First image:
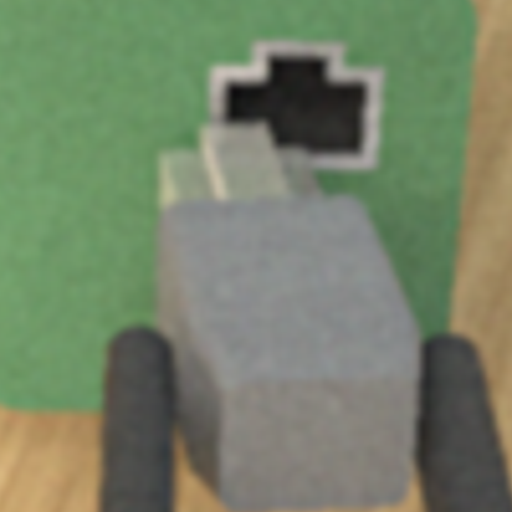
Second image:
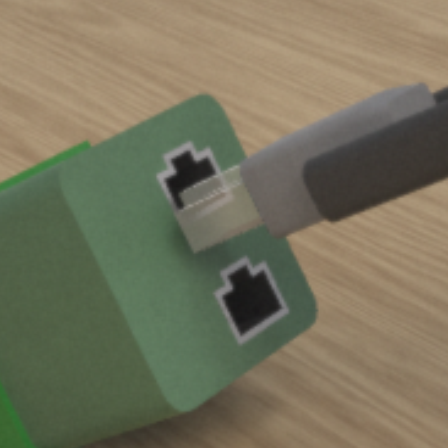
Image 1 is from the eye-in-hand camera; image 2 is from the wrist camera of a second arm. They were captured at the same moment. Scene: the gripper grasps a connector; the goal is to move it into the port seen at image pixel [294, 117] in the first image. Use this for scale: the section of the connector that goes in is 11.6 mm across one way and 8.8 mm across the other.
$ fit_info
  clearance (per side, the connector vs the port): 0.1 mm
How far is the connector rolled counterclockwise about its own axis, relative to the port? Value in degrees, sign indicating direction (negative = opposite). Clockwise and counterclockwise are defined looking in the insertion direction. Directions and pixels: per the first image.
0

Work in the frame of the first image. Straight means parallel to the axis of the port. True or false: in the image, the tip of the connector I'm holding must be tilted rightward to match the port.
True

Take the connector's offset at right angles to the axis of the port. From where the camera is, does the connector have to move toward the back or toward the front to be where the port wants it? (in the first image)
front

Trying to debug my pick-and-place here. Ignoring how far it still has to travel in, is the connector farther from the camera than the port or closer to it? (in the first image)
Farther
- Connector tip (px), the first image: (231, 184)
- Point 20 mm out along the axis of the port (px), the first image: (314, 226)
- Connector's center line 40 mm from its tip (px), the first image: (316, 441)
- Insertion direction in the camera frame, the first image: [-0.02, -0.42, 0.91]
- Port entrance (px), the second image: (195, 187)
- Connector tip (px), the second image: (202, 222)
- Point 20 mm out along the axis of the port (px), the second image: (290, 145)
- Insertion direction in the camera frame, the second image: [-0.67, 0.25, 0.70]
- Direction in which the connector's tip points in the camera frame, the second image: [-0.72, 0.29, 0.63]
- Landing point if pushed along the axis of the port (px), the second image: (190, 227)
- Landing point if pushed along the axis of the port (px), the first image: (229, 170)

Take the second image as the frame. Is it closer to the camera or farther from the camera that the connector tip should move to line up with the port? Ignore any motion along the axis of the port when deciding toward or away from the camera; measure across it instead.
Farther

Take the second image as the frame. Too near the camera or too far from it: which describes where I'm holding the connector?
Too near the camera.
